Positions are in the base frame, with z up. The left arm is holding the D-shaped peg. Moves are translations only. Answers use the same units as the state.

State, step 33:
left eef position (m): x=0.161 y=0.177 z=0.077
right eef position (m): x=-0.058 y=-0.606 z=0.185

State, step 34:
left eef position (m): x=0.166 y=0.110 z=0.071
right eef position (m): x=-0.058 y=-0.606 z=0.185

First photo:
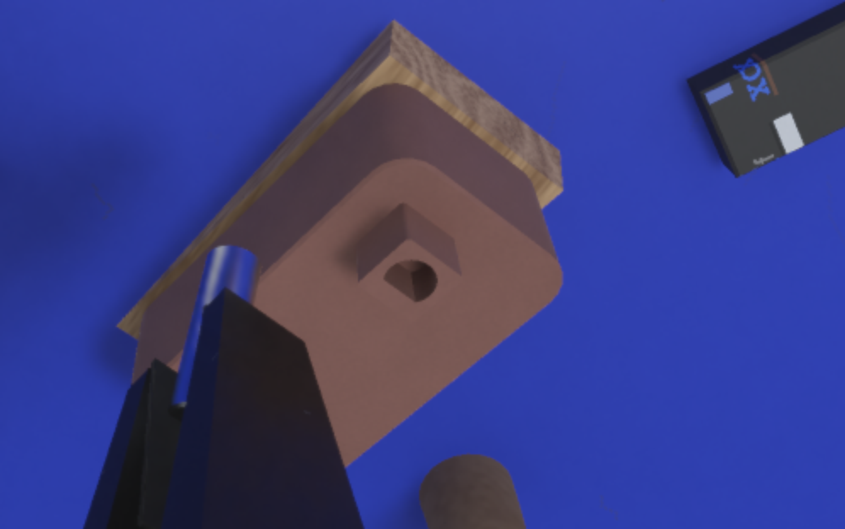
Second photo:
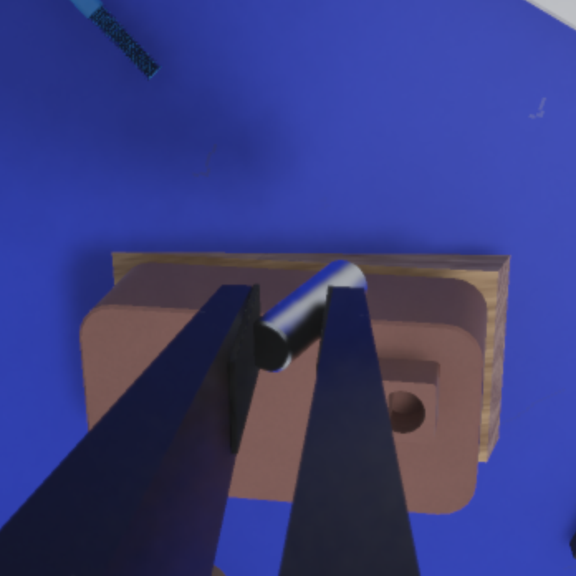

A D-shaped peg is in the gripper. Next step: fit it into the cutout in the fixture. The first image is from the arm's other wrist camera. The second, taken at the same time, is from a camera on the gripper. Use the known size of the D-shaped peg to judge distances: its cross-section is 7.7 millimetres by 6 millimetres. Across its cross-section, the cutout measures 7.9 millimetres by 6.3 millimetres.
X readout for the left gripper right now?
0.166
